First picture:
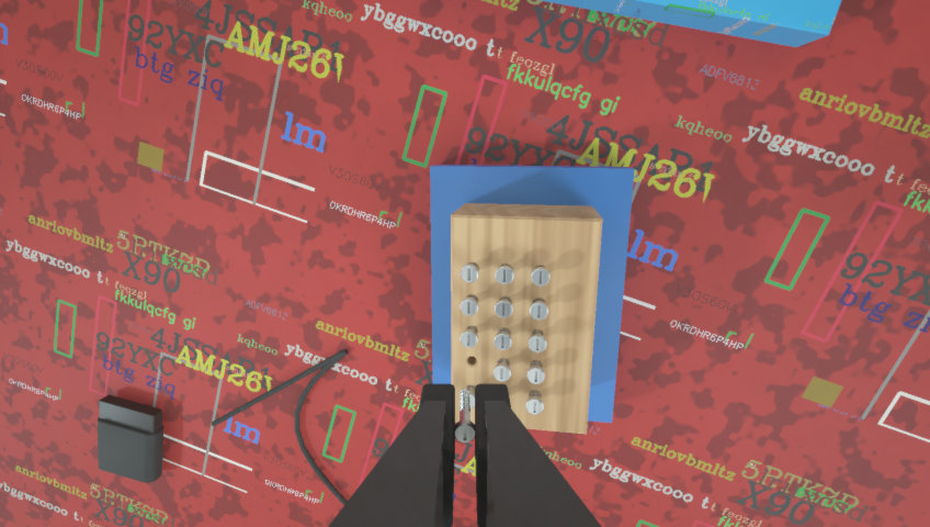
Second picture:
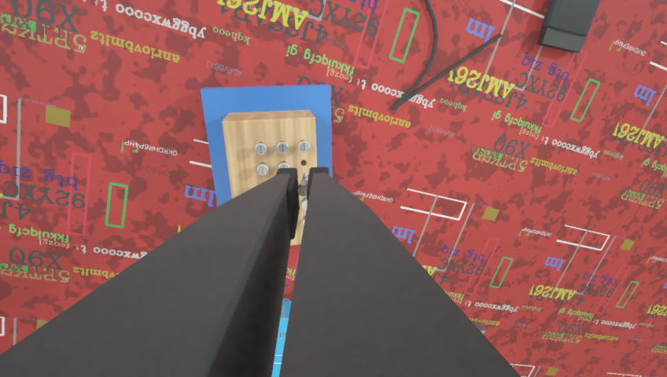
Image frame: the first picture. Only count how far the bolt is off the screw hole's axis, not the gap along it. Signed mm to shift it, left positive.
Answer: 1.0 mm
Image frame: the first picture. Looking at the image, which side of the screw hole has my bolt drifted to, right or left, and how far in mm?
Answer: Right, 1.0 mm
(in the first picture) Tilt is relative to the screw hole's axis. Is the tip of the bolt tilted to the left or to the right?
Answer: The tip is tilted to the left.
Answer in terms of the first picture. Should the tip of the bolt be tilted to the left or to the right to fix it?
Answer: The tip should be tilted to the right.
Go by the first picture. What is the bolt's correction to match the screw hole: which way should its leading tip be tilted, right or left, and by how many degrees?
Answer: Right, 8 degrees
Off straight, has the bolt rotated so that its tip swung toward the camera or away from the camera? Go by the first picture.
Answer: Away from the camera
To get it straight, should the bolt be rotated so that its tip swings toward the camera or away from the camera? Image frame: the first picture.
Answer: Toward the camera
